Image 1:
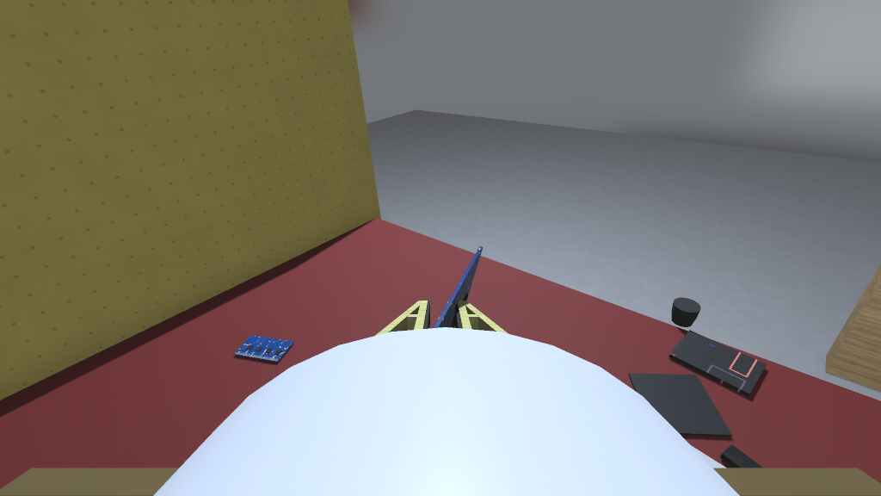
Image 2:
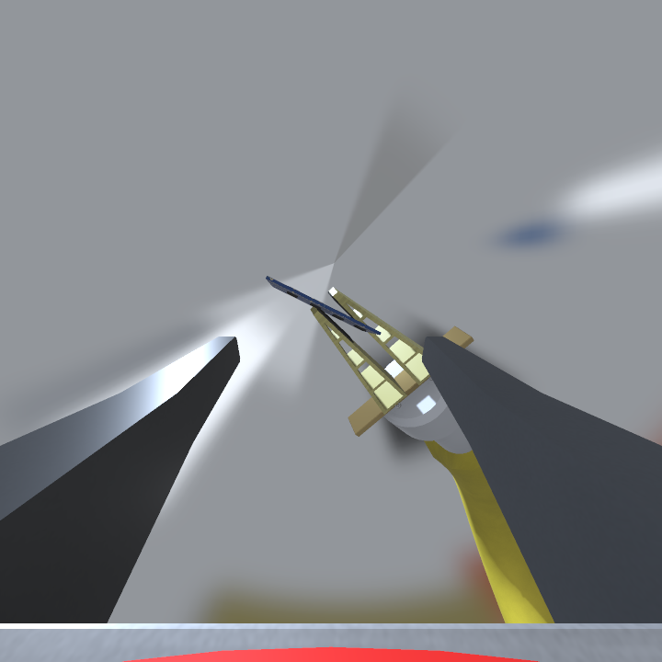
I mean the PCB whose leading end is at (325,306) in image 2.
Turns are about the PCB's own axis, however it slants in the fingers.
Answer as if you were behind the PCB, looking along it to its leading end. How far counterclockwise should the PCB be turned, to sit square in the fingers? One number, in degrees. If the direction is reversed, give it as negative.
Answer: 20
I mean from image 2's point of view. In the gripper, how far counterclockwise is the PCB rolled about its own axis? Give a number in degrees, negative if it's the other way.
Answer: 20
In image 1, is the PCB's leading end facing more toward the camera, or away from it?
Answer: away
